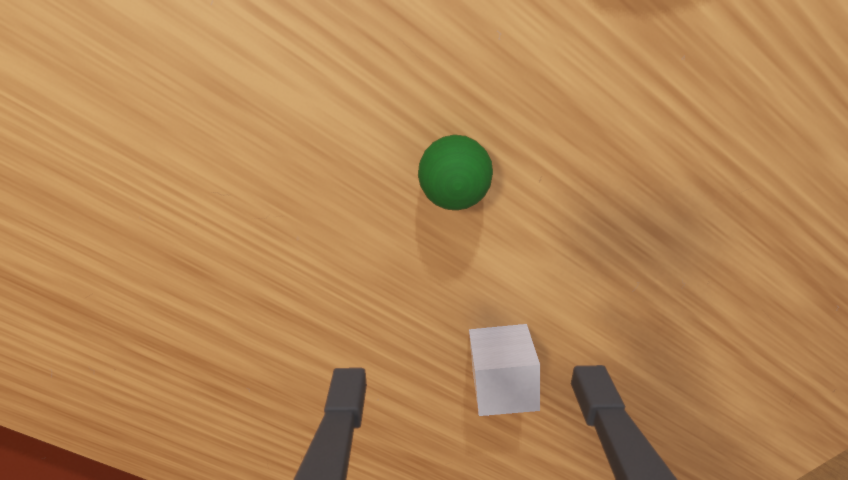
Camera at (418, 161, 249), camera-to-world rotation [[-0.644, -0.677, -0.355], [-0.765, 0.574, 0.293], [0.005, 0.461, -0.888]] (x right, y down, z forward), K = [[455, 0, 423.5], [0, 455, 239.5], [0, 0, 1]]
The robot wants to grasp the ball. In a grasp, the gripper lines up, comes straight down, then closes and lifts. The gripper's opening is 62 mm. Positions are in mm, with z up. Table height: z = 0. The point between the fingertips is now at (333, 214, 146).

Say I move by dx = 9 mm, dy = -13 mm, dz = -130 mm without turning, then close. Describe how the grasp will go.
It's held firmly, and lifts cleanly.

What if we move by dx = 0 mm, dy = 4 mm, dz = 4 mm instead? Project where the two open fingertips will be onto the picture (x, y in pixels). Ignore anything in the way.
(355, 393) and (565, 391)

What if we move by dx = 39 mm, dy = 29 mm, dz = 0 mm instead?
(202, 349) and (415, 347)

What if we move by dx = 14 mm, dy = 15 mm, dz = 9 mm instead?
(290, 399) and (509, 397)
